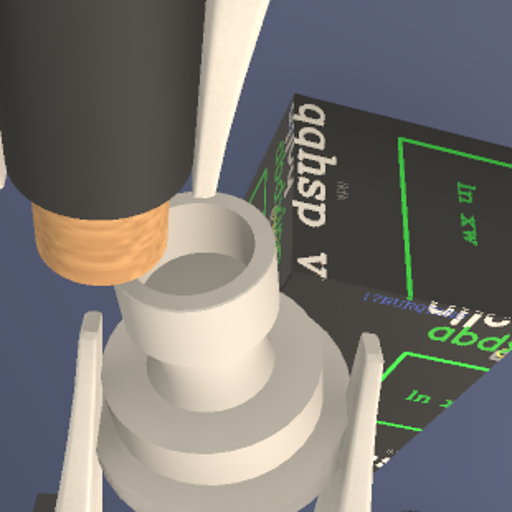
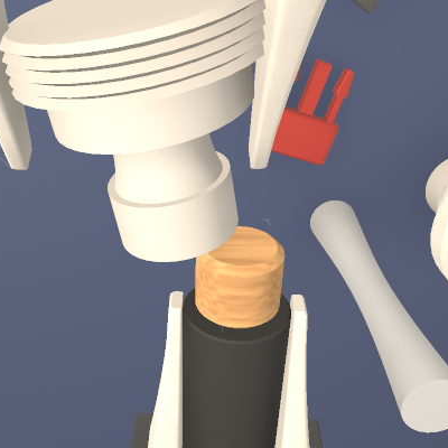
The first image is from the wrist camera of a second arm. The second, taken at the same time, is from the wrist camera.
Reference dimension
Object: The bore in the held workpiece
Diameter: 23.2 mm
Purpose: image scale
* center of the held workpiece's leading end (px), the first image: (190, 247)
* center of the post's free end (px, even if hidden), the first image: (102, 244)
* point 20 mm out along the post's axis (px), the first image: (104, 316)
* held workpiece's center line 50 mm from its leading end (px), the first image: (218, 406)
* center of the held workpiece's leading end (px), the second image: (179, 228)
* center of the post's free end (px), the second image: (240, 245)
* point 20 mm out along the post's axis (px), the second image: (245, 173)
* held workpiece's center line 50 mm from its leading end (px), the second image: (136, 31)
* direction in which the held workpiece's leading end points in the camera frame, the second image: [0.19, 0.81, 0.56]
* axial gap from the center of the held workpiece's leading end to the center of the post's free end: 2.9 mm
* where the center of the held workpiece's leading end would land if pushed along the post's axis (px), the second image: (179, 237)
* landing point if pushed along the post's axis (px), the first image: (191, 236)
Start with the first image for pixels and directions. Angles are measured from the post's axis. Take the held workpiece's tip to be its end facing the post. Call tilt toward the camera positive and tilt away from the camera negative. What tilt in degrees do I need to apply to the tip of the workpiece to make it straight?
+2°
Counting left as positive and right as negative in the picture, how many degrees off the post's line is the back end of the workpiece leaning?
-10°
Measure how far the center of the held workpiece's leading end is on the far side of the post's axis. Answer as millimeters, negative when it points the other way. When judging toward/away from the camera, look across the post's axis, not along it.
2.7
